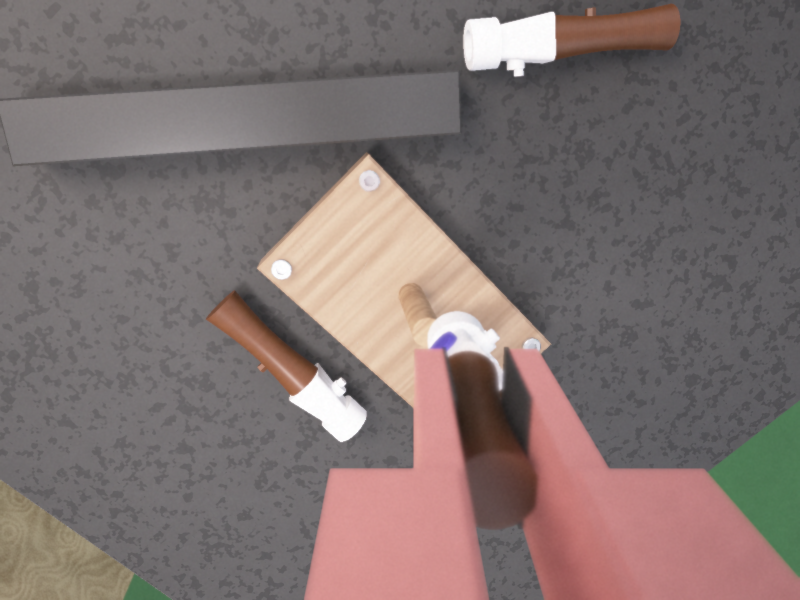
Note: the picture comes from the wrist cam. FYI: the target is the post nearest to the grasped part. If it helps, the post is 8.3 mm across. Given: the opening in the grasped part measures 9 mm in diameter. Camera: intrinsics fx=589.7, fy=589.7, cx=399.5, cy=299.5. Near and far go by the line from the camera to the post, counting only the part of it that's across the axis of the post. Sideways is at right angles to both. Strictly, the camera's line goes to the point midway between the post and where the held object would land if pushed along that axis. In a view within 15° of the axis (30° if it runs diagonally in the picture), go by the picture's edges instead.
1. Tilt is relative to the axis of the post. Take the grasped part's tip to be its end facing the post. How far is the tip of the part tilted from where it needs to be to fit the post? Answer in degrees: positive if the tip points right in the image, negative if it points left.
+6°
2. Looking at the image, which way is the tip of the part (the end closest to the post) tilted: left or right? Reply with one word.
right
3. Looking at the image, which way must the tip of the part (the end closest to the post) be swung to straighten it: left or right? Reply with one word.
left
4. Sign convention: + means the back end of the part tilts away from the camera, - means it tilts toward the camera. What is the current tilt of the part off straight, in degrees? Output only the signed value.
-3
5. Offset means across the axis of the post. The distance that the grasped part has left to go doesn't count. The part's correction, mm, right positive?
-6 mm
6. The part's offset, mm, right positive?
6 mm
